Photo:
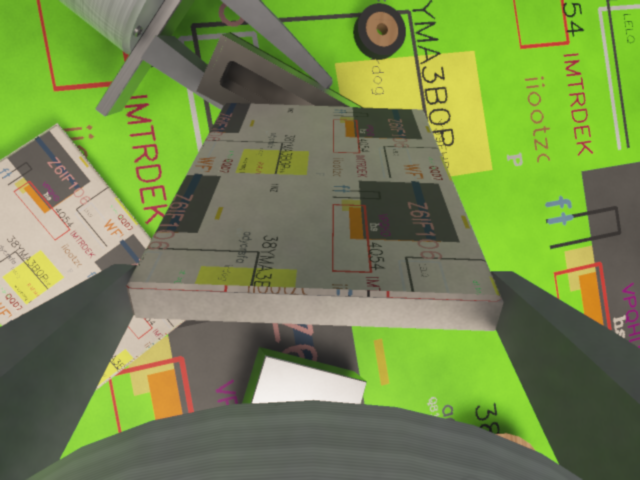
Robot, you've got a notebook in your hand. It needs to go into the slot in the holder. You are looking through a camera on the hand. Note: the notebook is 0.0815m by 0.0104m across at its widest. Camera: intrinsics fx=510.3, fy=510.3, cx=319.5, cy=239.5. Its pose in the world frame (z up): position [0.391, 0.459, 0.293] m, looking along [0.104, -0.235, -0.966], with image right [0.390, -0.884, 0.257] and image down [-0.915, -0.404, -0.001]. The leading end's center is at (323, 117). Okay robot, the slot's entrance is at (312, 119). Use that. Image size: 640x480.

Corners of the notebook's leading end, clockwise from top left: (225, 104), (422, 110), (419, 130), (226, 123)
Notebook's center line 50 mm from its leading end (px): (320, 170)
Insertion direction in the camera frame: [-0.06, -0.40, 0.92]
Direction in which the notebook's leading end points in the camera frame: [0.02, -0.56, 0.83]
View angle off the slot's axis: 11°
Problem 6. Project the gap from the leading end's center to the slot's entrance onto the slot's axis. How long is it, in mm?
Can't tell exactly from nearly end-on: roughly 1 to 25 mm. A look from the side would help.
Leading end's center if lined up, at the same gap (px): (313, 123)
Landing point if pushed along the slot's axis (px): (322, 113)
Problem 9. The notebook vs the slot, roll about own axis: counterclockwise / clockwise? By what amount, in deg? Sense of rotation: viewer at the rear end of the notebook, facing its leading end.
Counterclockwise, 27°
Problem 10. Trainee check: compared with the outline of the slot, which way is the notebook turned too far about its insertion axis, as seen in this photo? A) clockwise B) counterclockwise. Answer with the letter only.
B
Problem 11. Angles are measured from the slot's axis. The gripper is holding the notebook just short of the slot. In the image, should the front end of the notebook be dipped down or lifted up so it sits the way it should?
down
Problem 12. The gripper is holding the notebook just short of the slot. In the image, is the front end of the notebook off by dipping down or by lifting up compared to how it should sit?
up
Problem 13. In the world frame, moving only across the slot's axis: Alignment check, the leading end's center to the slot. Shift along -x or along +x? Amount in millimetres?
-x, 3.7 mm
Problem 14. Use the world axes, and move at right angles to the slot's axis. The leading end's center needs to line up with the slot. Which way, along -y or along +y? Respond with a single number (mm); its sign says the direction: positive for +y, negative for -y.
2.6
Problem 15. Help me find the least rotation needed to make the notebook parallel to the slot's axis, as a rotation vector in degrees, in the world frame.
[0, 11, 0]
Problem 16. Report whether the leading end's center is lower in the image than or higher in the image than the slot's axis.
Higher
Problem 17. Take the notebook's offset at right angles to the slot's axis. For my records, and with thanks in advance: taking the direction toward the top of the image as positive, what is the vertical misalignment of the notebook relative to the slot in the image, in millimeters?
+2.4 mm
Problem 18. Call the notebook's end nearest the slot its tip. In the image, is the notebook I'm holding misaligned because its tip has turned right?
Yes
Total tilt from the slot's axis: 11°
